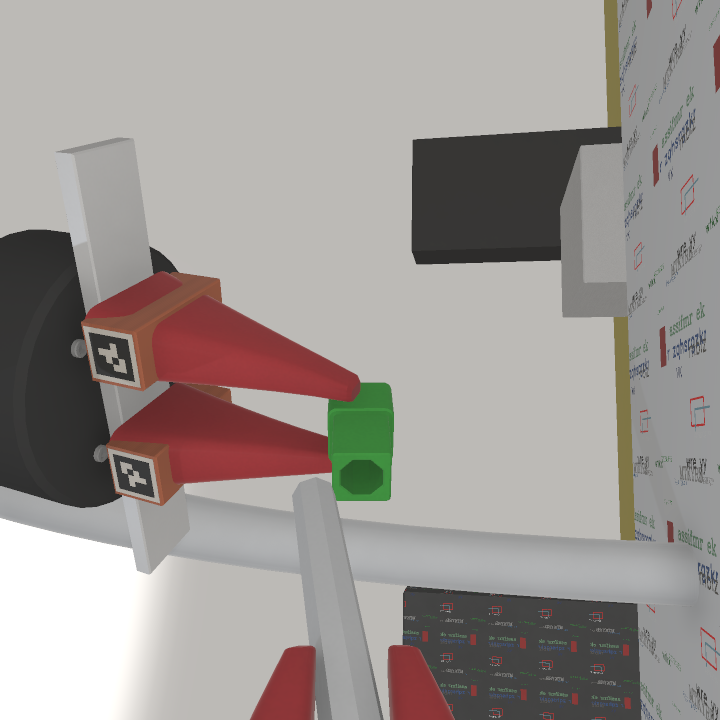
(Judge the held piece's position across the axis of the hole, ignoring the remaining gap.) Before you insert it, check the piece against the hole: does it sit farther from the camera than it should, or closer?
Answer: Closer
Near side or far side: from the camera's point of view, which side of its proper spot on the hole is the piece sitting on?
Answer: Near side
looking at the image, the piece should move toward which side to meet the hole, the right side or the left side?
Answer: the right side
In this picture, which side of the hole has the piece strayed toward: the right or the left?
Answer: It has strayed toward the left.
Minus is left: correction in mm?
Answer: 10.8 mm
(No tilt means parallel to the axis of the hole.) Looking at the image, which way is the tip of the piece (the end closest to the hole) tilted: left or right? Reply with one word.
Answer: left
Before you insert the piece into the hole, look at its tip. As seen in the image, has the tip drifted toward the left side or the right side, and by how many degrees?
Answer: The left side, 8.3 degrees
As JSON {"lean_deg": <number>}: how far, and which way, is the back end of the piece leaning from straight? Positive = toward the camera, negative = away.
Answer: {"lean_deg": 3.8}
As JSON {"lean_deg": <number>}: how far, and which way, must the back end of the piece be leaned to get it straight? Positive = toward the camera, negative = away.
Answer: {"lean_deg": -3.8}
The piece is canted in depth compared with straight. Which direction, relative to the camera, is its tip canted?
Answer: Away from the camera
